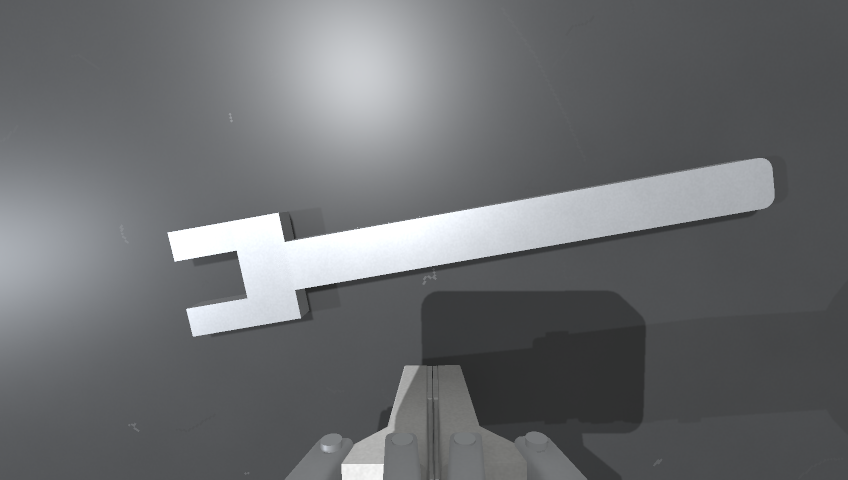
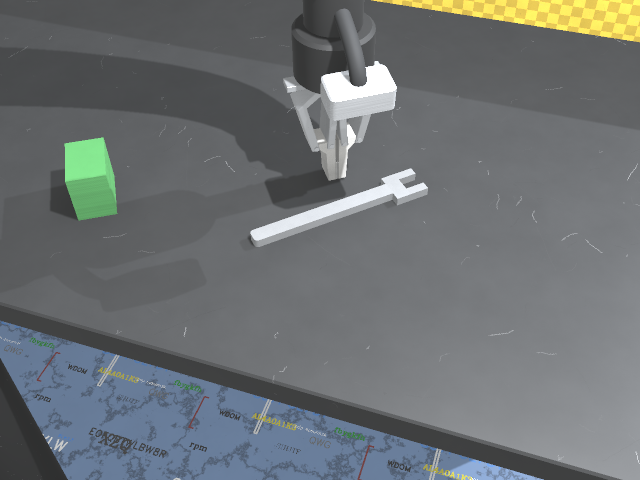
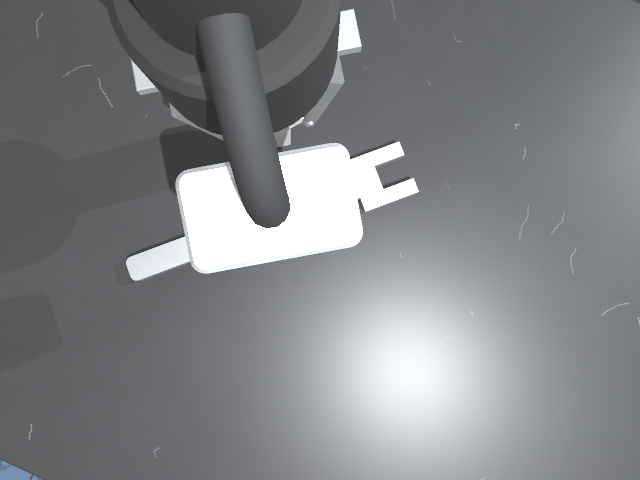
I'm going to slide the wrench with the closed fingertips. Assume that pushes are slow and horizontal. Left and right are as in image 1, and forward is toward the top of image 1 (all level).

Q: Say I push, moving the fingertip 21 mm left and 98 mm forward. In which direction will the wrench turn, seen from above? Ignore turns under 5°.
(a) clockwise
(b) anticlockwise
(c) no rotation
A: a
